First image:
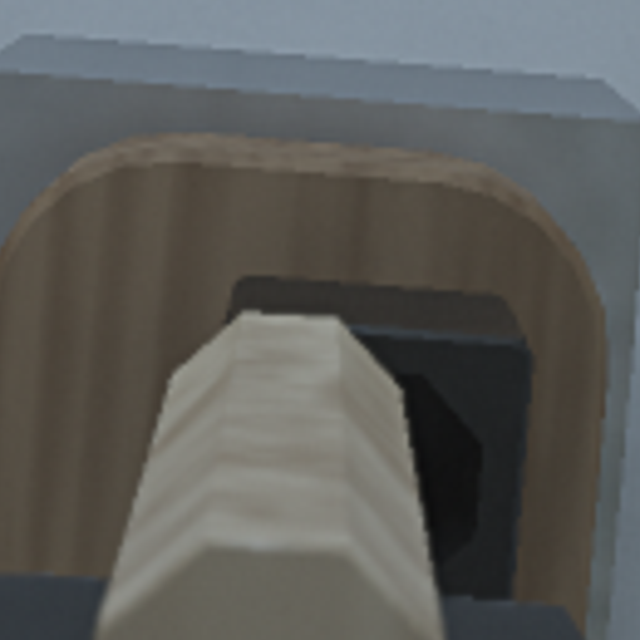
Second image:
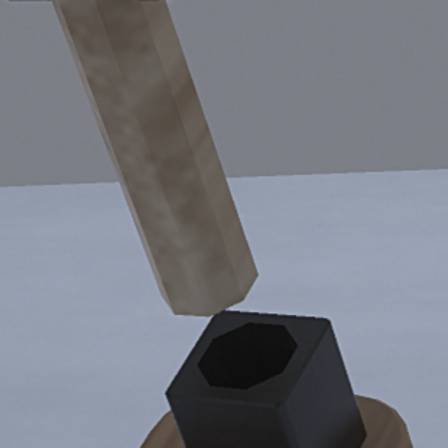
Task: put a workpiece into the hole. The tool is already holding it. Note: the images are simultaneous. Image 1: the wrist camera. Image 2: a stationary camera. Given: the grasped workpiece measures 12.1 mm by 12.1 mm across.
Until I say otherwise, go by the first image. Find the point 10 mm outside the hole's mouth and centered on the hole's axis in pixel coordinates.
(370, 516)
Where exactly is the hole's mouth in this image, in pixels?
(367, 482)
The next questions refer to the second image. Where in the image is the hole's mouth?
(247, 355)
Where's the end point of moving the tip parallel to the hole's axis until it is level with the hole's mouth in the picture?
(226, 332)
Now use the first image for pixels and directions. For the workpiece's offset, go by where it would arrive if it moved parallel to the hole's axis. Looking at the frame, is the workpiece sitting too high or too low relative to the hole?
Too high
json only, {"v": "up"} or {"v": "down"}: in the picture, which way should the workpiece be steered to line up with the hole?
{"v": "down"}
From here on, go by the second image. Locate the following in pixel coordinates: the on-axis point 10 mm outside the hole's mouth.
(226, 296)
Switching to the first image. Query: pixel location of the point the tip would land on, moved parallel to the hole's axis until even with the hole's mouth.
(284, 404)
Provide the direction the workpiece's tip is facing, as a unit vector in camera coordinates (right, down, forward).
[0.02, -0.09, 1.00]
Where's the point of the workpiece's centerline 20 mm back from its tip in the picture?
(279, 496)
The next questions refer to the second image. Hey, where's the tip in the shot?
(210, 286)
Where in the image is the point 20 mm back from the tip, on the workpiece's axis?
(166, 163)
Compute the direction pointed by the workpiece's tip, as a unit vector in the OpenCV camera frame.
[0.27, 0.76, 0.60]
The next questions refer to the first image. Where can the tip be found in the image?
(283, 427)
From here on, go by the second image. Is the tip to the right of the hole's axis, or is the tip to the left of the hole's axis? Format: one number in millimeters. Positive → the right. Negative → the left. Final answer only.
-1.6
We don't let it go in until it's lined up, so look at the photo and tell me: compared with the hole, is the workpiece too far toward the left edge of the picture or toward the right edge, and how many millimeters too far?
Toward the left edge, 1.6 mm
